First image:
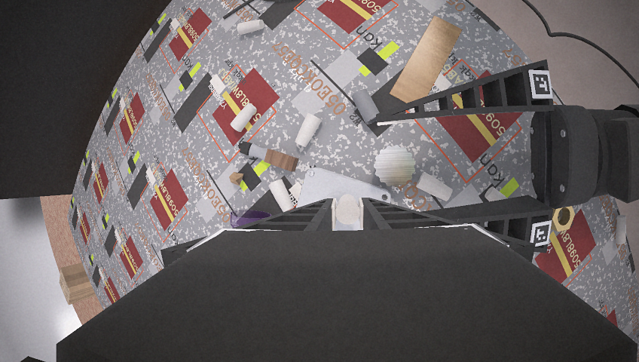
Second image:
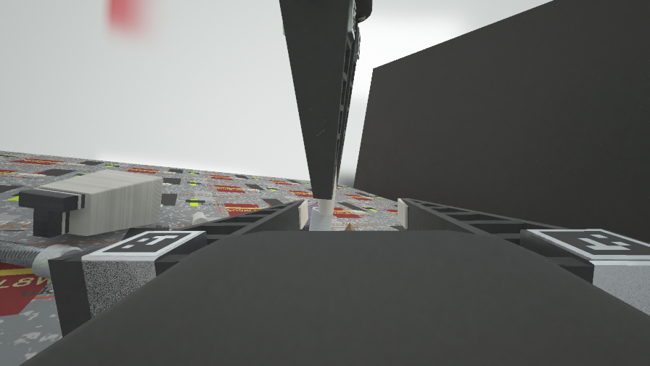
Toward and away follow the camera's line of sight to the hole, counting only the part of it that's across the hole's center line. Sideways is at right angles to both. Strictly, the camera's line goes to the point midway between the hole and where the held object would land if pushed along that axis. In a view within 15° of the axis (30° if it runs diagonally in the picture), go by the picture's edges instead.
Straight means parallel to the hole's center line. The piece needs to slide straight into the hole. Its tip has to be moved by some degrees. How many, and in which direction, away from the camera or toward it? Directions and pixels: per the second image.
10 degrees, toward the camera.
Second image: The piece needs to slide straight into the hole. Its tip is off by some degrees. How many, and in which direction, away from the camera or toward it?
10 degrees, away from the camera.
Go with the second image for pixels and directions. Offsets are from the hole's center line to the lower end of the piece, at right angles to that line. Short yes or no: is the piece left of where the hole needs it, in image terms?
No
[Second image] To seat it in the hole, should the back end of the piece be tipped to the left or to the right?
right
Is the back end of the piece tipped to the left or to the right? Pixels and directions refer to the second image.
left
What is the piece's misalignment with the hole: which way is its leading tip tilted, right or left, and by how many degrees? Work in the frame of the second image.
Right, 7 degrees
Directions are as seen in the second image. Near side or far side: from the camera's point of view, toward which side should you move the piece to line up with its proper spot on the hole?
Far side
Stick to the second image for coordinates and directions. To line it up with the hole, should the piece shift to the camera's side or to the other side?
the other side
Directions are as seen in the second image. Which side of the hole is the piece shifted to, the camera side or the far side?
The camera side, 15 mm.
